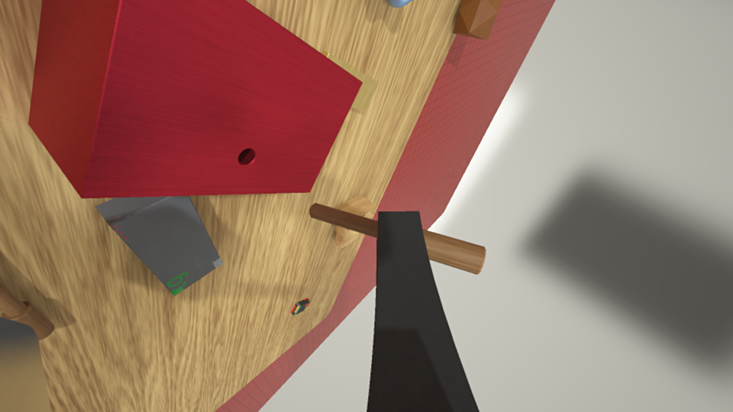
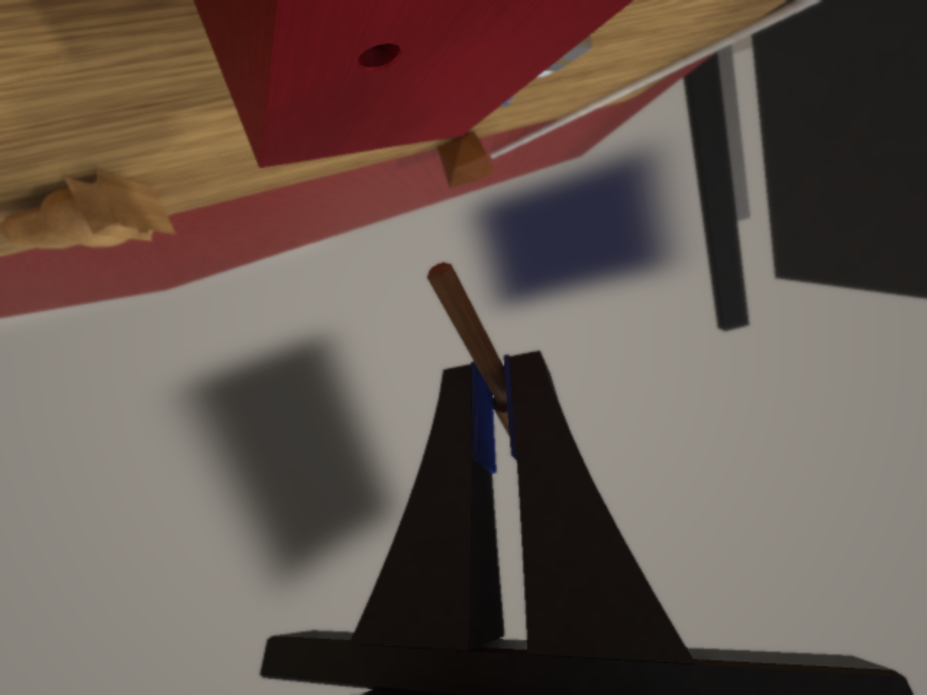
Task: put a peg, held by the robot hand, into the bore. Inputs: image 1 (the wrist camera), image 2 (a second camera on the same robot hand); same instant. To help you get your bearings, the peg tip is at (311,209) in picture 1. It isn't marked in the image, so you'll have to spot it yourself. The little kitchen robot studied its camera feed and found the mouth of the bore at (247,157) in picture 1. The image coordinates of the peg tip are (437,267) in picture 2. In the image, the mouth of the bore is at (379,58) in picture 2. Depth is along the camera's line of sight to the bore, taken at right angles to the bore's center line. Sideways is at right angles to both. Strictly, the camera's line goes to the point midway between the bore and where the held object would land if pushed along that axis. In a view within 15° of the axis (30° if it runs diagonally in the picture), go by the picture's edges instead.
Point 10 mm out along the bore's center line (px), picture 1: (263,170)
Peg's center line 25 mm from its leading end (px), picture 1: (381,230)
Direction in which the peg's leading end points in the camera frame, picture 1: [-0.93, -0.26, 0.27]
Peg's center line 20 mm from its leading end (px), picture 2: (479,346)
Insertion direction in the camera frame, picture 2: [-0.29, -0.93, -0.23]
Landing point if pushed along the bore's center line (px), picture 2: (374,62)
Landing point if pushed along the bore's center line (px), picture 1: (249,158)
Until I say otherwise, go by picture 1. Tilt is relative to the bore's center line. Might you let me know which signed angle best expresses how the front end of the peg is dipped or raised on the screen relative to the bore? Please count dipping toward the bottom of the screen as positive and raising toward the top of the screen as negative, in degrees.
+20.2°
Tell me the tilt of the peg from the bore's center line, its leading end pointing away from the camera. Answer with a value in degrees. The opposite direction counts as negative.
-1.4
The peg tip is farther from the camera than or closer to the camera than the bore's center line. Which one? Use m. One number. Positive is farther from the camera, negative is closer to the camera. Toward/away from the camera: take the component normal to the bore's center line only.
+0.0013
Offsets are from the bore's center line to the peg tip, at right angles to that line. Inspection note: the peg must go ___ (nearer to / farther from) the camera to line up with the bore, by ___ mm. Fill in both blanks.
Nearer to, 1.3 mm
